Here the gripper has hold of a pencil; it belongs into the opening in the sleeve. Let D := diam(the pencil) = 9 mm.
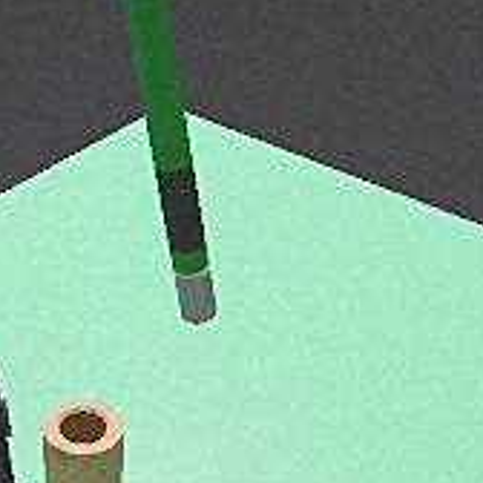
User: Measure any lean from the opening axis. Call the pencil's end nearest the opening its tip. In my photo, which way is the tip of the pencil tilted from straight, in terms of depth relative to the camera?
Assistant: Toward the camera
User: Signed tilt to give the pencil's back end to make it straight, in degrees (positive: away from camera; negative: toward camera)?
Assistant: -8°
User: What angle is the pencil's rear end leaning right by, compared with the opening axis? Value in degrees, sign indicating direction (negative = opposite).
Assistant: -12
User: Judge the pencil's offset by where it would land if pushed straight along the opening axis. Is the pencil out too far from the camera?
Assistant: Yes
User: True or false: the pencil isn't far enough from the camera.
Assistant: False
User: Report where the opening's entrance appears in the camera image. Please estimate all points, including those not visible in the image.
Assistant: (83, 425)
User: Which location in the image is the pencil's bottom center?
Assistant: (200, 317)
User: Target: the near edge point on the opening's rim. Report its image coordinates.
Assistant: (81, 441)
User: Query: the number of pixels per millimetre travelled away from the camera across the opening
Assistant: 2.6
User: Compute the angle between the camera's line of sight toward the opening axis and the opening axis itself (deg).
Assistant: 46
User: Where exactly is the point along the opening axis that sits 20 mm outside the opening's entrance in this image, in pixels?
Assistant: (82, 368)
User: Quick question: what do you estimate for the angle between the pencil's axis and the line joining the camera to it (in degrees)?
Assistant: 60
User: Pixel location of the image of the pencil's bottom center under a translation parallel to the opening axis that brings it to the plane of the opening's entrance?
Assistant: (193, 389)
